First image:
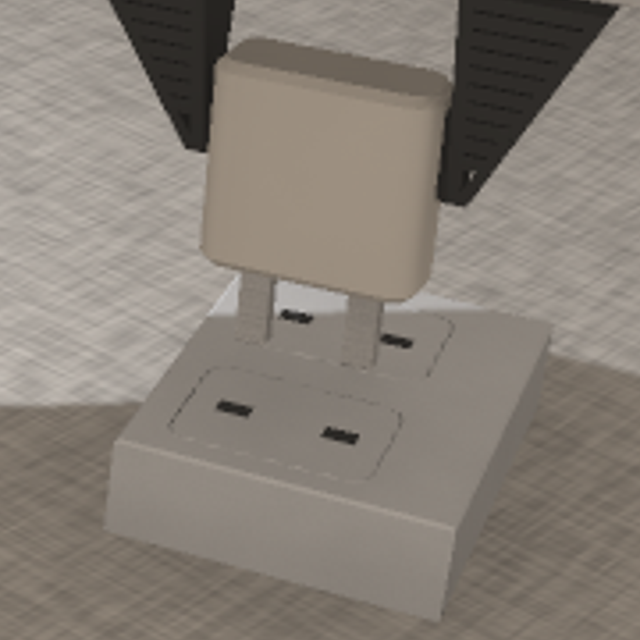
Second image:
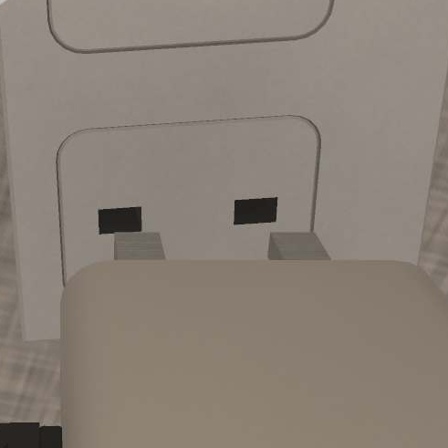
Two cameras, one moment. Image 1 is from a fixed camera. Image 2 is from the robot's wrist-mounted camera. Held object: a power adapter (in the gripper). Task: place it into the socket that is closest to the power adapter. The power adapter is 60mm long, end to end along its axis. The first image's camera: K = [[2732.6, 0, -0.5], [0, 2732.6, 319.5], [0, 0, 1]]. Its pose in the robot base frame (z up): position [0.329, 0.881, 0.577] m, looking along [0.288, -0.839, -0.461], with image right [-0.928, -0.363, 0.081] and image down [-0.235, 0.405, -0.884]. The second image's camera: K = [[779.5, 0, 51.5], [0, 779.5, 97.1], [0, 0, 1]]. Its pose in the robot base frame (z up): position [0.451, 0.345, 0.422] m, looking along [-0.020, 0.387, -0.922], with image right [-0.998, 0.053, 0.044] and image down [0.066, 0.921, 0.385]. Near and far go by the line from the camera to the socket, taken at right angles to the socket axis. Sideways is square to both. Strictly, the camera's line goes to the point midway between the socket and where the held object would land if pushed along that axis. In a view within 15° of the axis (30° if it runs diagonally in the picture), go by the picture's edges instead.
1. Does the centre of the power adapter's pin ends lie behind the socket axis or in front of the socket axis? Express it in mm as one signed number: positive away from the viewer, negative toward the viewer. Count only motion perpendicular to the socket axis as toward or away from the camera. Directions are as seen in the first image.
4

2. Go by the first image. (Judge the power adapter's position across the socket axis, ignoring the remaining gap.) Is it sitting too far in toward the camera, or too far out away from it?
Too far out away from it

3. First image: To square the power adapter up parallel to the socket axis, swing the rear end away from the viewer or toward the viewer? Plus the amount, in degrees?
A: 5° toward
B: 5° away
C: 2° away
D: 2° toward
D

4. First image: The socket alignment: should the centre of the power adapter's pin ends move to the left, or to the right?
left

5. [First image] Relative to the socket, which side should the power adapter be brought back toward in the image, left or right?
Left

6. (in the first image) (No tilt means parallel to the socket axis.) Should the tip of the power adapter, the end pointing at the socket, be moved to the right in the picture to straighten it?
No

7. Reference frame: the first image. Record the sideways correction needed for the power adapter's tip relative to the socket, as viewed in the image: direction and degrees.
Left, 2°

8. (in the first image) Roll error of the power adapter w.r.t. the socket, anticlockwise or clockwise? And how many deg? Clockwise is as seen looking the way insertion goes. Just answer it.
3° clockwise

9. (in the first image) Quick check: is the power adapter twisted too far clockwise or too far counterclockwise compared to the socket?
clockwise

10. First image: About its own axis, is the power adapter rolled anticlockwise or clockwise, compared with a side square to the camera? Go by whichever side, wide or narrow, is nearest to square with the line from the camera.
clockwise
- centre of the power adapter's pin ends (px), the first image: (305, 352)
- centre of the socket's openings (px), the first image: (287, 422)
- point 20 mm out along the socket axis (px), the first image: (300, 333)
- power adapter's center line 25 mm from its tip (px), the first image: (317, 236)
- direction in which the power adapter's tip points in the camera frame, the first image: [-0.05, 0.90, 0.43]
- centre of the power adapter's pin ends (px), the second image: (212, 242)
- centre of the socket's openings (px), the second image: (187, 215)
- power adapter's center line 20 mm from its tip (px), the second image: (245, 332)
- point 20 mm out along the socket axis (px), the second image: (217, 291)
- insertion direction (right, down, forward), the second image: [-0.04, -0.38, 0.92]
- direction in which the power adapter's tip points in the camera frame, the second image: [0.00, -0.36, 0.93]
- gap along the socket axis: 14 mm
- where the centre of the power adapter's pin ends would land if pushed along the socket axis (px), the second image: (192, 193)
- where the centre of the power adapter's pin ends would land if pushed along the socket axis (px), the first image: (295, 414)

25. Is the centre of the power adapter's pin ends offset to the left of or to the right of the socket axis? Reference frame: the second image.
right

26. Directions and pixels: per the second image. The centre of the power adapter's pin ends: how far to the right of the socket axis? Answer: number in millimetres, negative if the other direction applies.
2

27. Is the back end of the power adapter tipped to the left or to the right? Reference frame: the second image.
left

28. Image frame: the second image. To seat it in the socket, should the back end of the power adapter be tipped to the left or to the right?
right
